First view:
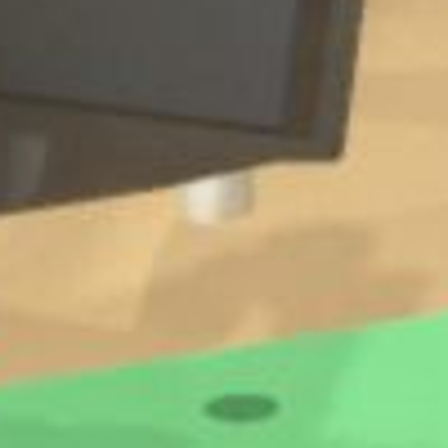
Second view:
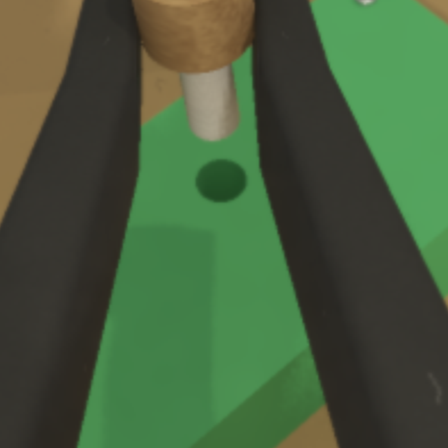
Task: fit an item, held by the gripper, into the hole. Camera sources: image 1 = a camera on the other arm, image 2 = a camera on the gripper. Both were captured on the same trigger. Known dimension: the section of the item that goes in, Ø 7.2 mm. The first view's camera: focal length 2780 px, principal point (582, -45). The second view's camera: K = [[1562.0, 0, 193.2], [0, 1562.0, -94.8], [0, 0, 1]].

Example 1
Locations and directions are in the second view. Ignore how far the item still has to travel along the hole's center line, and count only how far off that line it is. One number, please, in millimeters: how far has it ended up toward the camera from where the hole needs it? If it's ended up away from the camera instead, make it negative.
+6.0 mm

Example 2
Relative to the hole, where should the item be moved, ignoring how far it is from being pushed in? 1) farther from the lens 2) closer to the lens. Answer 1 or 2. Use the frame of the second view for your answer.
1

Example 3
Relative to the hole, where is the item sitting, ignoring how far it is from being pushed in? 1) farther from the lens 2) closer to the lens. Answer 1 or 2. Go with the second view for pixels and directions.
2

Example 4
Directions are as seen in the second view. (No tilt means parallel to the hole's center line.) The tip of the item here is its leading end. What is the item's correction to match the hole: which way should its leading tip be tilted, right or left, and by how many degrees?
Left, 3 degrees

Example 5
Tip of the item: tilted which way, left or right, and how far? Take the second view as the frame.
3° to the right
